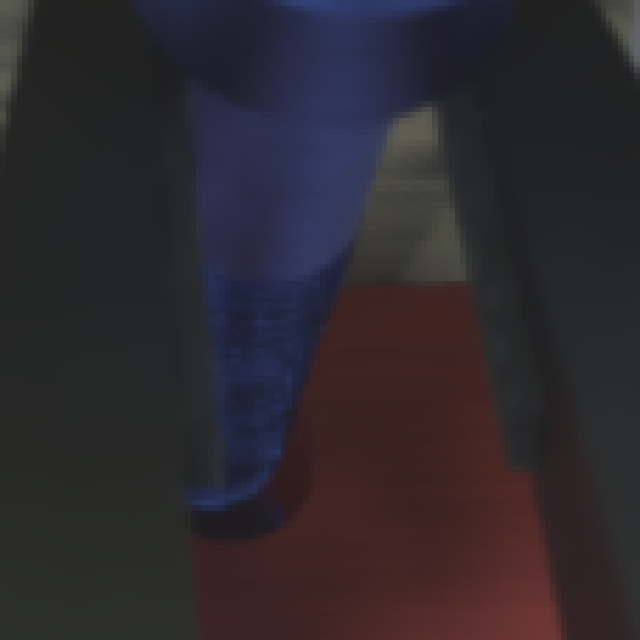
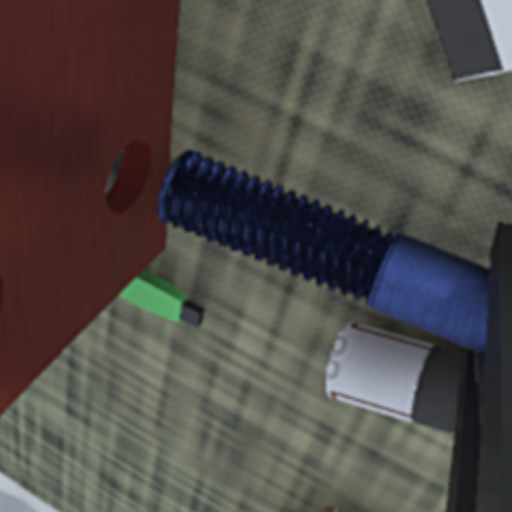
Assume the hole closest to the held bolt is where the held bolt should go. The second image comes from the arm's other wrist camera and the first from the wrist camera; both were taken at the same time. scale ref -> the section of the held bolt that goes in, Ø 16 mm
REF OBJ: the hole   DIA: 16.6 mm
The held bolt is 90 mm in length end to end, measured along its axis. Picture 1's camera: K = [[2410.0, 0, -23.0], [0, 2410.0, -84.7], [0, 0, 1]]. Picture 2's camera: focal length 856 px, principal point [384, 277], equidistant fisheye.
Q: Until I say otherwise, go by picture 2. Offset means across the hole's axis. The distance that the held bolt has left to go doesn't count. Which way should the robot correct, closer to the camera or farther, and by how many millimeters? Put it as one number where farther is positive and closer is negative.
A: +3.0 mm
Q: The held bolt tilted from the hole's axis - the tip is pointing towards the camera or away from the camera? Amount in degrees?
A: Towards, 5°
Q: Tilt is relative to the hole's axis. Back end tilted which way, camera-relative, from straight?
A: Away from the camera.
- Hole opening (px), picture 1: [228, 455]
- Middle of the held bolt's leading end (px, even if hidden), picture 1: [198, 426]
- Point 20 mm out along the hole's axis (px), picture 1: [240, 382]
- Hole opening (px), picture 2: [129, 176]
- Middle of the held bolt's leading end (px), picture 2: [175, 184]
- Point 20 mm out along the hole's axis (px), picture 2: [211, 209]
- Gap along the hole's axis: 12.0 mm
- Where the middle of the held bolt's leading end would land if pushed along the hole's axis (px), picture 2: [126, 165]
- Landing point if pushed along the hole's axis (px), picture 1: [193, 468]
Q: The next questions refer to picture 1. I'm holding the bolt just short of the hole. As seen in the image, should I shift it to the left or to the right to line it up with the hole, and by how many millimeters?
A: To the right, 3.1 mm
